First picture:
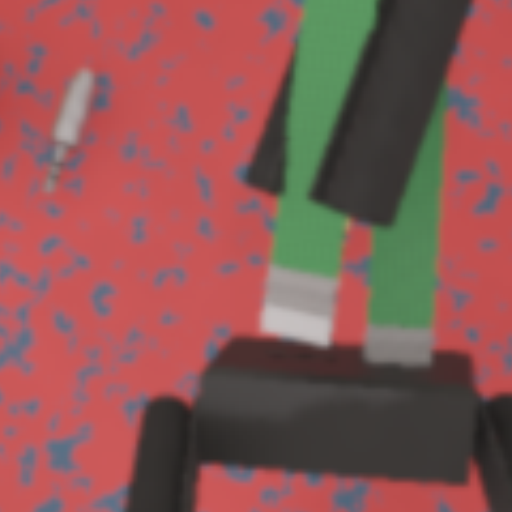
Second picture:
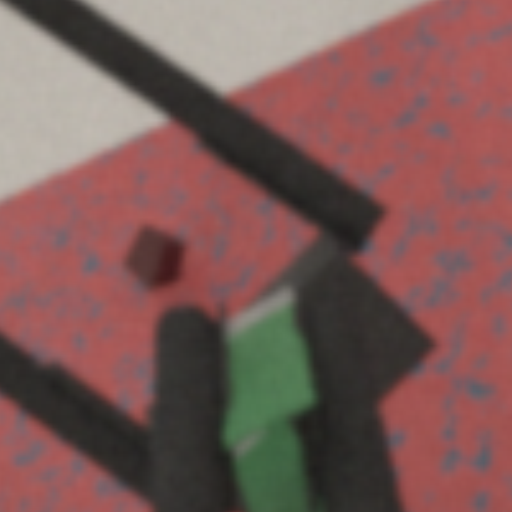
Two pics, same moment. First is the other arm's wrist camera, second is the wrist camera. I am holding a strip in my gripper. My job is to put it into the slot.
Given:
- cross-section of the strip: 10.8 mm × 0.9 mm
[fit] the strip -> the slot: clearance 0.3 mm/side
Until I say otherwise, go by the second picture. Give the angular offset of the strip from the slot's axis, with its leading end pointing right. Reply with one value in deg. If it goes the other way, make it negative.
+5.5
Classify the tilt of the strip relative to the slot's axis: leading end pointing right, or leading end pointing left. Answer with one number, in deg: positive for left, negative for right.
-5.5
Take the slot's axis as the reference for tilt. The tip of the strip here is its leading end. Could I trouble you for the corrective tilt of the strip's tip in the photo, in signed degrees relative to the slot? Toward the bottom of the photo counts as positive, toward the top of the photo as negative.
+2.0°
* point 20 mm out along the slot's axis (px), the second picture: (348, 389)
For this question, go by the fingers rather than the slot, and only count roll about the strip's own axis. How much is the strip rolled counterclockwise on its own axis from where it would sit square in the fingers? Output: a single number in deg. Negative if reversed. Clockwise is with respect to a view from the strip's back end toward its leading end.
+31.2
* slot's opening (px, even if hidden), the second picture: (325, 358)
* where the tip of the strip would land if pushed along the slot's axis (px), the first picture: (293, 380)
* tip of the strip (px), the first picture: (295, 337)
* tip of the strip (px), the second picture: (260, 306)
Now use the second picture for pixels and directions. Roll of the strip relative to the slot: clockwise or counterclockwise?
clockwise
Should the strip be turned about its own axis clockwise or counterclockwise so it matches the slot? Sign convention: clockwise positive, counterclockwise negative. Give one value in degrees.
-14.3
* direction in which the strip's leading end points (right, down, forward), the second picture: [0.02, -0.10, 0.99]
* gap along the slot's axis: 6.7 mm
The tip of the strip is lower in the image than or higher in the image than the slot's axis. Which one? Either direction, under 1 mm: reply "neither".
higher
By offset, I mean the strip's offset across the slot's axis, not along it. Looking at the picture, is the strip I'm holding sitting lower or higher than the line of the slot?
higher
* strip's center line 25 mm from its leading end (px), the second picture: (264, 347)
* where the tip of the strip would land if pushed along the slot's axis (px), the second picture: (255, 298)
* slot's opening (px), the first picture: (300, 355)
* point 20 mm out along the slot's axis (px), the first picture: (306, 234)
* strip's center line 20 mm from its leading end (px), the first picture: (313, 204)
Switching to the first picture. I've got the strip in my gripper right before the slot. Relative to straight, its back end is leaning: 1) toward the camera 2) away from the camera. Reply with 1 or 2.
1
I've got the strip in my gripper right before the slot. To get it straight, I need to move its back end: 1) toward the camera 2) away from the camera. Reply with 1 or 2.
2
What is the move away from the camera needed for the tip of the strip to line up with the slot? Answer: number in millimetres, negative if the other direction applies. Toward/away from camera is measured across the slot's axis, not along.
+15.0
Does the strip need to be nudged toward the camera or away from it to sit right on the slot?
Away from it
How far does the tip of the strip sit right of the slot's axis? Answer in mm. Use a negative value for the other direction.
-1.0
